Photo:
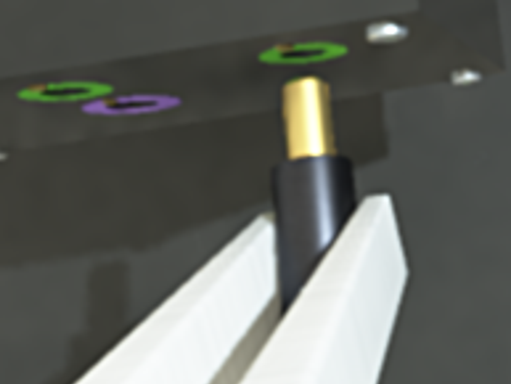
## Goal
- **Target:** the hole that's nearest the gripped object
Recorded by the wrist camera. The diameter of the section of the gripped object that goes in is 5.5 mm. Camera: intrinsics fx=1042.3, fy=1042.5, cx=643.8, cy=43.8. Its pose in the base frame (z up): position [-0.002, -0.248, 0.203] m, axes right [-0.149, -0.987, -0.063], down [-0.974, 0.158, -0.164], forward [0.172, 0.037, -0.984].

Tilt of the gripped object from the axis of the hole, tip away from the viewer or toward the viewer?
Away
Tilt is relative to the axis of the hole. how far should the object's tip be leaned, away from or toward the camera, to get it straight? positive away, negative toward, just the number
-11.5°
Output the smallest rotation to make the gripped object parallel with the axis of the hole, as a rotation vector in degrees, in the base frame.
[0, -11, -4]
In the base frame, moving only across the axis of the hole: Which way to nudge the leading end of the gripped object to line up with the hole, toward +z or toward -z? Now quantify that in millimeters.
-z, 0.6 mm
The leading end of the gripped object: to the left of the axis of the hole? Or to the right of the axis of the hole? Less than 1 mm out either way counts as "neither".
neither
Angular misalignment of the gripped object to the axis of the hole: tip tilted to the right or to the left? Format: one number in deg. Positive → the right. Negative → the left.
0.3
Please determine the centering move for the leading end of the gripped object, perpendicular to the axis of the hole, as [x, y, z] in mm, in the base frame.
[0.0, 0.0, -0.6]
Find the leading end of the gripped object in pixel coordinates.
(304, 82)
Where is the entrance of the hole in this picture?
(303, 53)
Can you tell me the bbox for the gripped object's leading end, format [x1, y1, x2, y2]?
[288, 76, 320, 88]
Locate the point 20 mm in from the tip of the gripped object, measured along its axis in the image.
(318, 240)
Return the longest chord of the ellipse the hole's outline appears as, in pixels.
48 px
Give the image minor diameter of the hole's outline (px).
9 px
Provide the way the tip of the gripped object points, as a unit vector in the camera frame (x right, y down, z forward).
[-0.20, -0.91, 0.36]
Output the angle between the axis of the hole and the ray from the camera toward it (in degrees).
78.4°
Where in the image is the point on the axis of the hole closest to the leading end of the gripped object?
(306, 83)
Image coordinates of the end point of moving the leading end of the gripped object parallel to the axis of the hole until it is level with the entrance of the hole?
(301, 52)
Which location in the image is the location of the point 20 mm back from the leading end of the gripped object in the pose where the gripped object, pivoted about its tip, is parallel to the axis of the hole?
(320, 244)
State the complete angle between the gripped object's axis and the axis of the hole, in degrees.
11.5°
